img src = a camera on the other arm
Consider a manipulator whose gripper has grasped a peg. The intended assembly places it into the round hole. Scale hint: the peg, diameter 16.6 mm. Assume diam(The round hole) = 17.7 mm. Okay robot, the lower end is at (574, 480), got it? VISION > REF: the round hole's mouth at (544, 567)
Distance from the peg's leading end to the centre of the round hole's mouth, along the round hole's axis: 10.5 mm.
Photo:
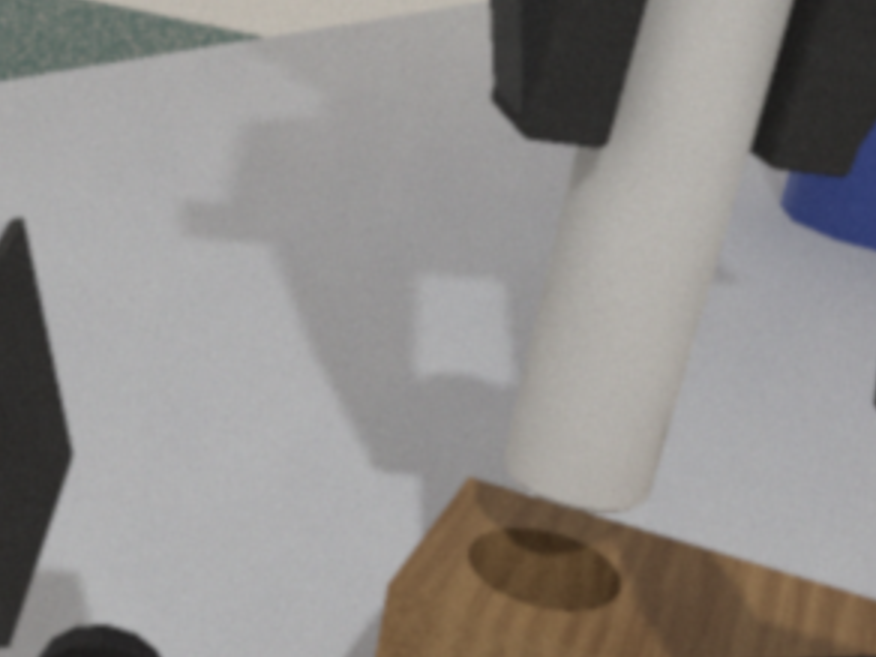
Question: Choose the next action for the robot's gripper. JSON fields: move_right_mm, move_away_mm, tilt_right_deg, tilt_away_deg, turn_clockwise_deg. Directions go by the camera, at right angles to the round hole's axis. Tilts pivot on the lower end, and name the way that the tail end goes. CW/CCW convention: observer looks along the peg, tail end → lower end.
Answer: {"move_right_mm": -1.1, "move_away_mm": -2.5, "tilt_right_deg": -1, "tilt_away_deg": -2, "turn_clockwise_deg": 0}
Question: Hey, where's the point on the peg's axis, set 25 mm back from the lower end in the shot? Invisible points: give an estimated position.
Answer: (629, 270)
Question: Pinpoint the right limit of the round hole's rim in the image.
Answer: (621, 586)
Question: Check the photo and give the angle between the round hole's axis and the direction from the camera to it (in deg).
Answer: 60
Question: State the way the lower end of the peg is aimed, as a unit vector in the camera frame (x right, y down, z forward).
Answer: [-0.15, 0.91, 0.39]
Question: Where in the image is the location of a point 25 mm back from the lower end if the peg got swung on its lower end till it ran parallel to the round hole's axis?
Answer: (624, 271)
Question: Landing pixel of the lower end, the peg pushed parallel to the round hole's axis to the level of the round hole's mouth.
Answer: (555, 559)
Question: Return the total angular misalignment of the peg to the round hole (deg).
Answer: 2
